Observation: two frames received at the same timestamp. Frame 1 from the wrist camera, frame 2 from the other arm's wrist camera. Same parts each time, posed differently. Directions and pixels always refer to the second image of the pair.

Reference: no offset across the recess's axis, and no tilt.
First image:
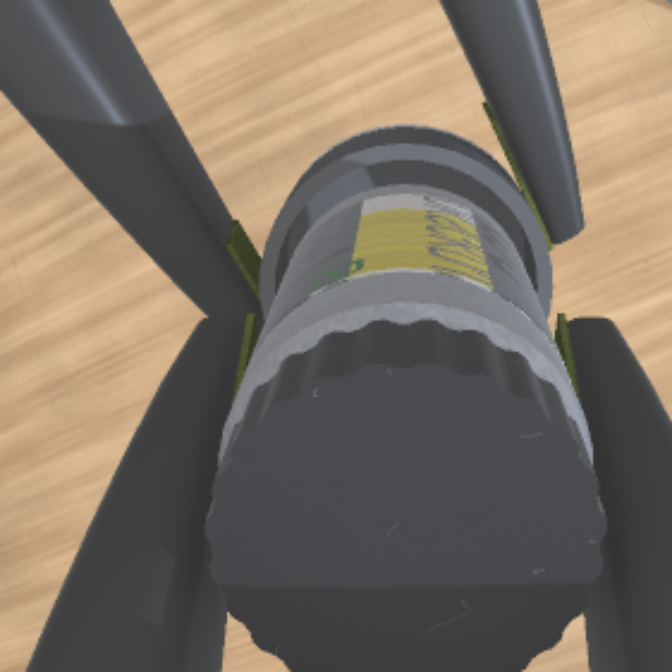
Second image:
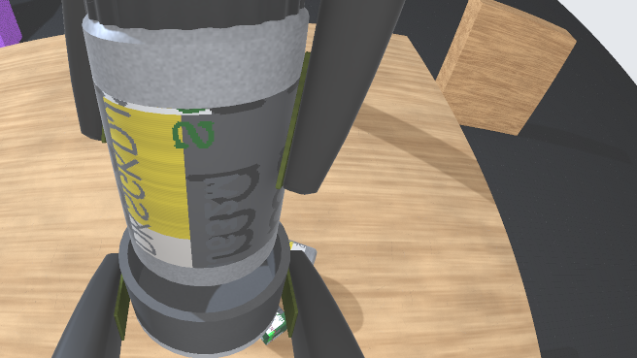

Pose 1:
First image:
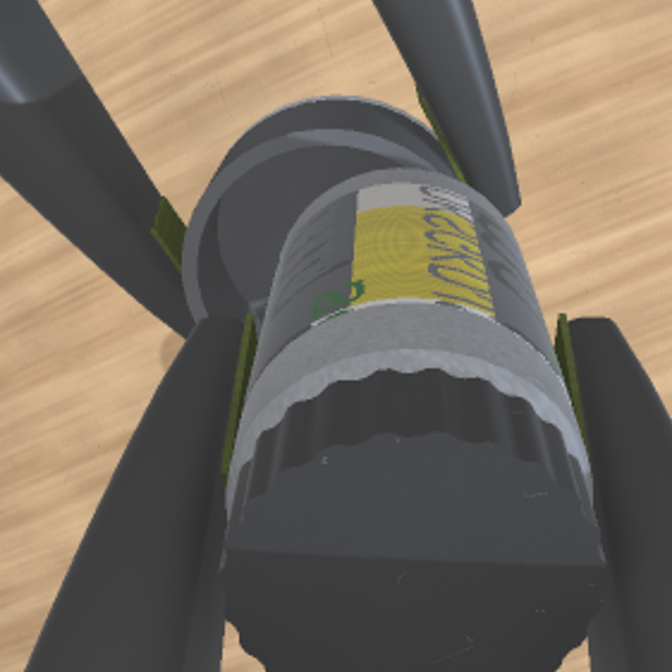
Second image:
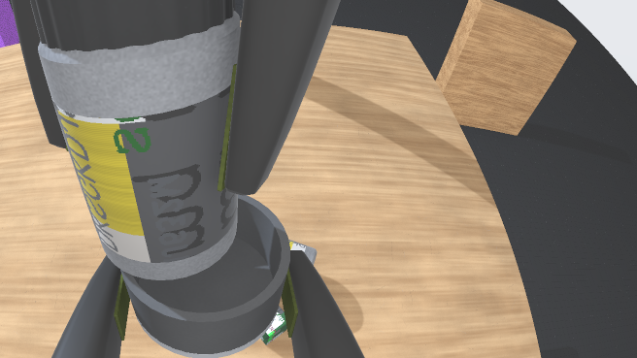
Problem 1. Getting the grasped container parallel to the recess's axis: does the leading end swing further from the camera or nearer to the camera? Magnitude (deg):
further, 1°
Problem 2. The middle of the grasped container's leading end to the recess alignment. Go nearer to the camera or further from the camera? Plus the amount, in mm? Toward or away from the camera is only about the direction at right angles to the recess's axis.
nearer, 6.2 mm
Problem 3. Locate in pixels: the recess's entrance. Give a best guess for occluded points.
(204, 245)
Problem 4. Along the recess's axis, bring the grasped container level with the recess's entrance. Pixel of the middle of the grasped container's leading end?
(169, 233)
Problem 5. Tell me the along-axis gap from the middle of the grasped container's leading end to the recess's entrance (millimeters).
2.4 mm

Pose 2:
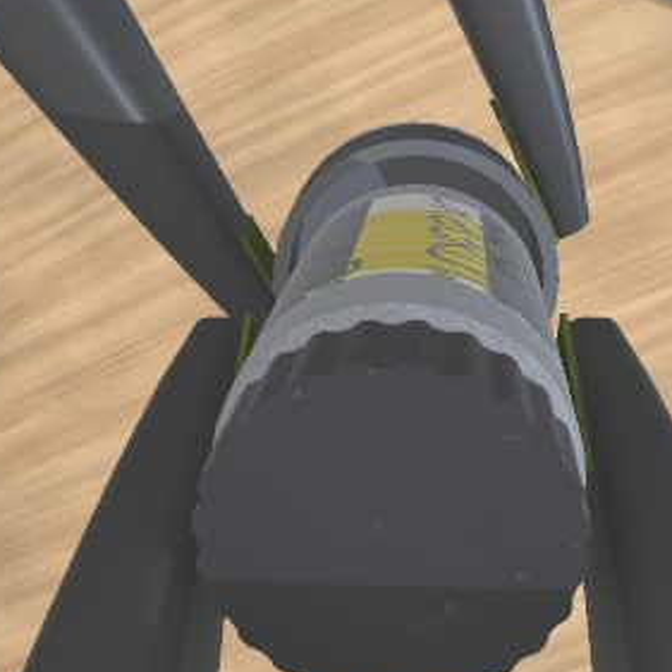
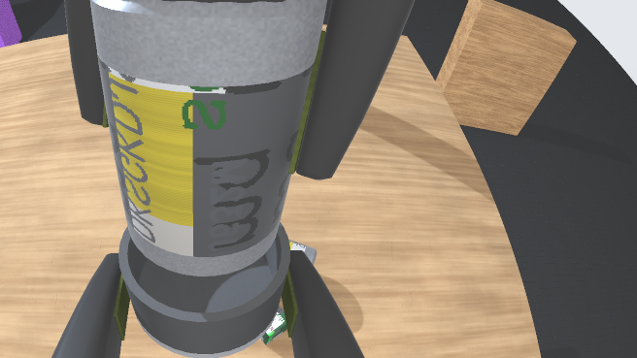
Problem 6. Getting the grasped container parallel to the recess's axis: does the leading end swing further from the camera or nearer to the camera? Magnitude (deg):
nearer, 1°
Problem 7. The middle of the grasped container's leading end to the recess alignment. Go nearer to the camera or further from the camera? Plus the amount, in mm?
further, 0.1 mm
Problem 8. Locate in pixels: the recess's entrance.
(204, 245)
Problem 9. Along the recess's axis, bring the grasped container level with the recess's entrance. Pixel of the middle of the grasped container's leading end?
(204, 245)
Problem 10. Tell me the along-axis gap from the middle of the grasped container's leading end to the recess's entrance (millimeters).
12.1 mm

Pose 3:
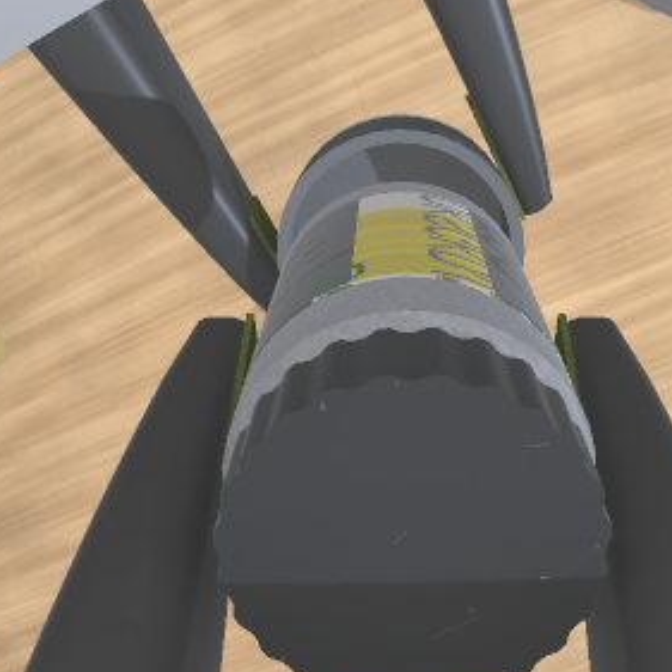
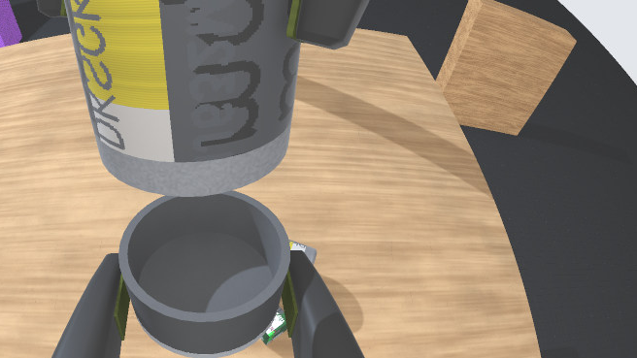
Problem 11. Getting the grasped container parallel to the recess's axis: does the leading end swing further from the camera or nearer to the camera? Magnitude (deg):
further, 1°
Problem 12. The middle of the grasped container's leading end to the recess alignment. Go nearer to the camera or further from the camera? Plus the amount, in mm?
further, 2.6 mm
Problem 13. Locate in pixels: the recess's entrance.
(204, 245)
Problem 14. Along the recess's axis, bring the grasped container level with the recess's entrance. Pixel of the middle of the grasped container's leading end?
(199, 252)
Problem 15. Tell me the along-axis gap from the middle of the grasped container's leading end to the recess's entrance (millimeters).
40.8 mm
